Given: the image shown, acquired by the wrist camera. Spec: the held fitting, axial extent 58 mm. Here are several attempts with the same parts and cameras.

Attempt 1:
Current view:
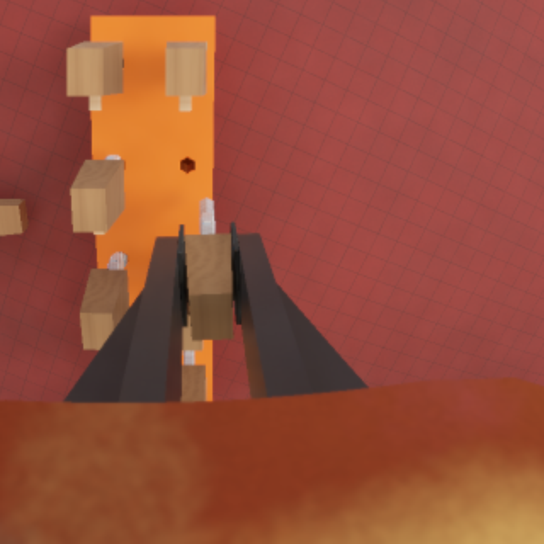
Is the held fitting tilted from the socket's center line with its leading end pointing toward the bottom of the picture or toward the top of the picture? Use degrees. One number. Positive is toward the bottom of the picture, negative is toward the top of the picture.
-4
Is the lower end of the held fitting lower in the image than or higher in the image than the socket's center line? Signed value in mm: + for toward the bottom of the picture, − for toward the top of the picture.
8
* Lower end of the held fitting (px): (206, 204)
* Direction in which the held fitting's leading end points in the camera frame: [-0.09, -0.27, 0.96]
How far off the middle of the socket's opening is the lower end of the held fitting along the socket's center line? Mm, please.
Hard to tell from nearly end-on: probably 1 to 19 mm. A side view would settle it.

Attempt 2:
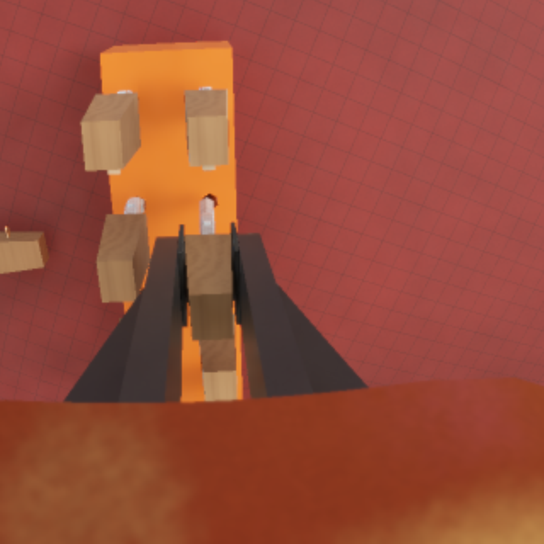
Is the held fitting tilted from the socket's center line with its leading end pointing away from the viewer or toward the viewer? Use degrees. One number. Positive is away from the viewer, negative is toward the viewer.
0
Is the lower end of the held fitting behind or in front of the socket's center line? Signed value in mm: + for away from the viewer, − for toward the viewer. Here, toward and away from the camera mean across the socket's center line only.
-2
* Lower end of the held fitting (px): (206, 204)
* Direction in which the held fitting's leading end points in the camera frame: [-0.09, -0.27, 0.96]
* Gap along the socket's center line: 7 mm
